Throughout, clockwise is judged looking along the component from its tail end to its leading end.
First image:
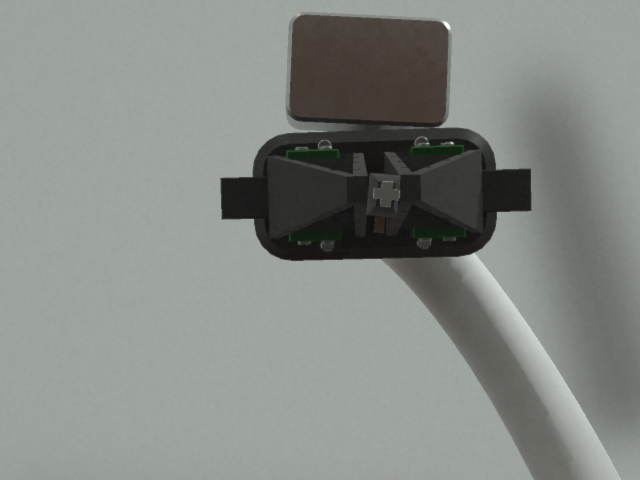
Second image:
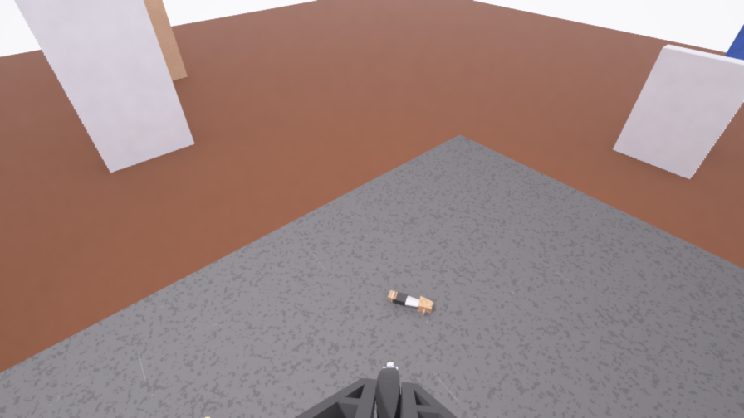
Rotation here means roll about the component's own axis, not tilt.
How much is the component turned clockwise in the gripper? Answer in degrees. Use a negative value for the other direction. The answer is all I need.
-7
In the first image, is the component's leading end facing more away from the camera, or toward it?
Toward
